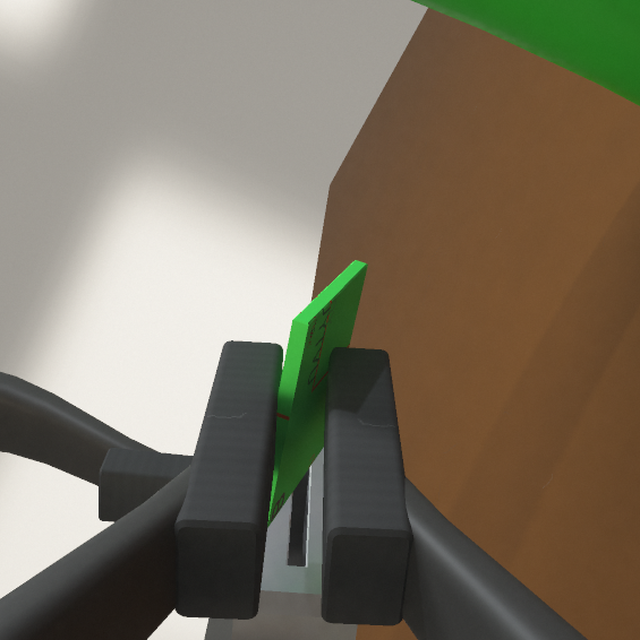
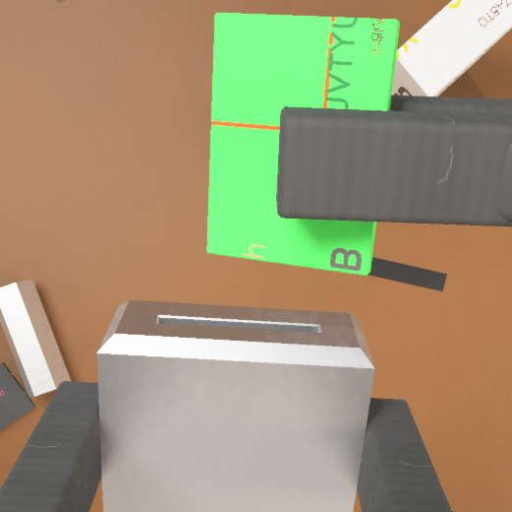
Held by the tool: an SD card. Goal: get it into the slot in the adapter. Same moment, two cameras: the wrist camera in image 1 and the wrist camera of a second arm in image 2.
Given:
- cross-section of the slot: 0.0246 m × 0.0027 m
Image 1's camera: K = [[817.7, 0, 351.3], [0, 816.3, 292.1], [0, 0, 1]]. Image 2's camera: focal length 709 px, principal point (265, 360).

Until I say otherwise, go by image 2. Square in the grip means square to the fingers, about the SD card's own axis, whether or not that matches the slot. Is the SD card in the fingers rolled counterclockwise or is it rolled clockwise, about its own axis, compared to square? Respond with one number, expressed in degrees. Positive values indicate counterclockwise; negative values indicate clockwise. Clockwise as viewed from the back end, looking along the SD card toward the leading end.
-20

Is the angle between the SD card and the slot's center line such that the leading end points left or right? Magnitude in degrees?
0 degrees

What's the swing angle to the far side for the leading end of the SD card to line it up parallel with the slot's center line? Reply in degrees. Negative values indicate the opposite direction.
5

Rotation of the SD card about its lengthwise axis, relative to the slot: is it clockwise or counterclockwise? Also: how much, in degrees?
clockwise, 20 degrees

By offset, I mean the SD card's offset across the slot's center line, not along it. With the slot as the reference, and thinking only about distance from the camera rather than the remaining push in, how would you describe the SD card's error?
Closer to the camera than the target

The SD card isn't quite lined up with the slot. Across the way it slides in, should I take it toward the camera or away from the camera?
away

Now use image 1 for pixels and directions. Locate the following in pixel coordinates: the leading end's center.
(293, 480)

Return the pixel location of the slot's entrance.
(299, 510)

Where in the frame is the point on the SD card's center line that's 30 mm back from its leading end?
(331, 301)

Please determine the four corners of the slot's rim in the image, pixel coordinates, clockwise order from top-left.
(294, 462), (310, 464), (305, 565), (287, 564)

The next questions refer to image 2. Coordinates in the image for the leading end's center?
(286, 262)

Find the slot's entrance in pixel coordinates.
(239, 323)

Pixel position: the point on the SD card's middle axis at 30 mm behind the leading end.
(303, 33)

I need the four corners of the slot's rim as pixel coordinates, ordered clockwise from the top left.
(159, 315), (318, 325), (320, 332), (157, 322)

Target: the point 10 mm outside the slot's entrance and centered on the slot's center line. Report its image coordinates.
(242, 260)

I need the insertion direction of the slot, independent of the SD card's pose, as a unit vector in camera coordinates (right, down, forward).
[-0.07, 0.90, 0.44]

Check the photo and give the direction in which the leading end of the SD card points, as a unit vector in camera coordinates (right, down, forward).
[-0.06, 0.93, 0.36]

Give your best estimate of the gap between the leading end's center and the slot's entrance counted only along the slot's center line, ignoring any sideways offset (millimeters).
10.7 mm

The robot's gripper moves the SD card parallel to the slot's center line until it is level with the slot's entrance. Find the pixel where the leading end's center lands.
(280, 330)

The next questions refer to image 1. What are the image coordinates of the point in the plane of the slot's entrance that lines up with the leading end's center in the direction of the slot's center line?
(287, 536)
